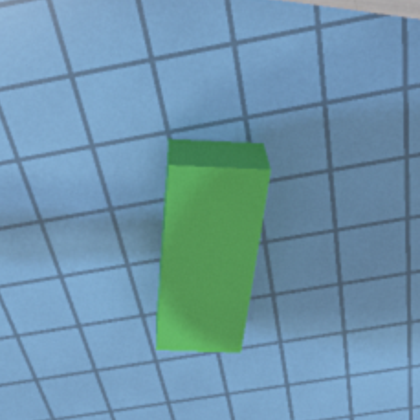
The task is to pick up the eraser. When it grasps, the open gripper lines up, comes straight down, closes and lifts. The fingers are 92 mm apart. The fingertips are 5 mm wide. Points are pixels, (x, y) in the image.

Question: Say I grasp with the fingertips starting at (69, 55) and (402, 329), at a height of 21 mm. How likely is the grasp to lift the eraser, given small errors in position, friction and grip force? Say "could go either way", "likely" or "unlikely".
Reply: unlikely
